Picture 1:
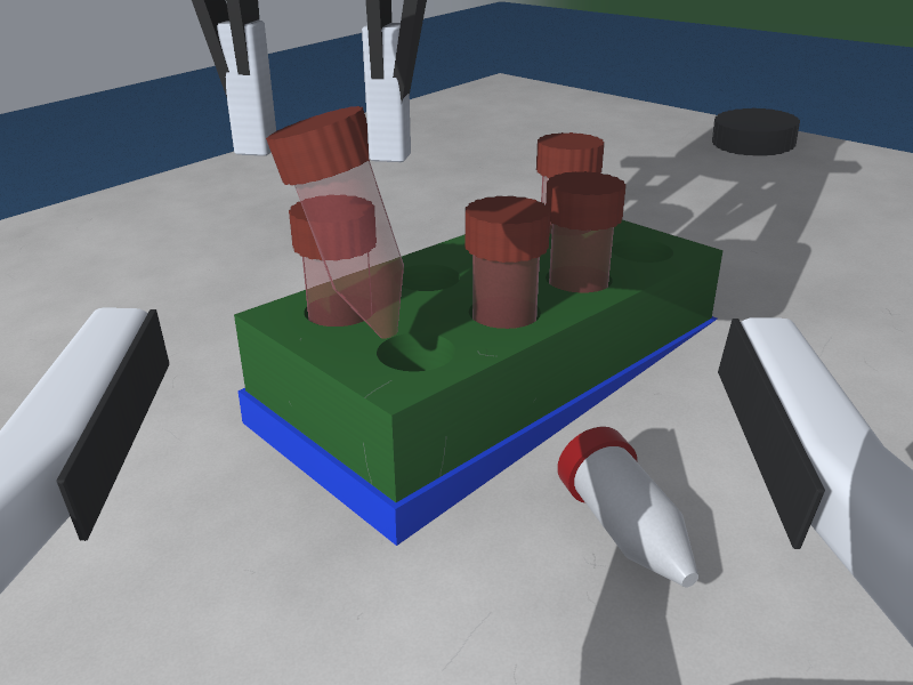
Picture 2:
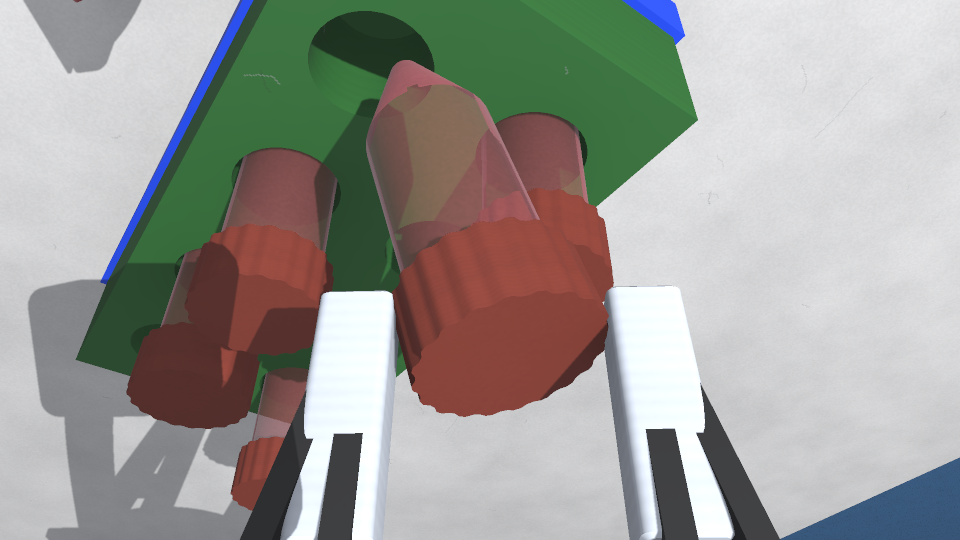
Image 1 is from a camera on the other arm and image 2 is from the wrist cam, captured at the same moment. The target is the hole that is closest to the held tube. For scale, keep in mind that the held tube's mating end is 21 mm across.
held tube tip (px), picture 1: (388, 334)
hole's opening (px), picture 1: (416, 351)
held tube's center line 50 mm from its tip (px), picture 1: (331, 169)
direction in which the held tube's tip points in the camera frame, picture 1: [0.27, 0.87, 0.42]
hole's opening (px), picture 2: (371, 67)
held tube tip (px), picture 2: (405, 72)
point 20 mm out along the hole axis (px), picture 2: (361, 137)
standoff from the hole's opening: 7.2 mm
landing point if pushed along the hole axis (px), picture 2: (407, 49)
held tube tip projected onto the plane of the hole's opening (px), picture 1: (389, 355)

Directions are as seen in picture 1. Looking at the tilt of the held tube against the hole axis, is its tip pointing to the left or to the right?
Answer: right

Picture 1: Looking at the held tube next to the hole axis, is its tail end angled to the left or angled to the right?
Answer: left

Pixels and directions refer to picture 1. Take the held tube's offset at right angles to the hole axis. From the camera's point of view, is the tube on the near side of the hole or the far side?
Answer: The near side.

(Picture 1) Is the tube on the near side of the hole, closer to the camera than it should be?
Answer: Yes

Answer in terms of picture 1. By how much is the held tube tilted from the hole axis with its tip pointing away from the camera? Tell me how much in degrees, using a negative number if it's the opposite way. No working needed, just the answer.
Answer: -4

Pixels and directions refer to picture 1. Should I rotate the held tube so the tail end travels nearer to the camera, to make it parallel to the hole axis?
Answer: yes
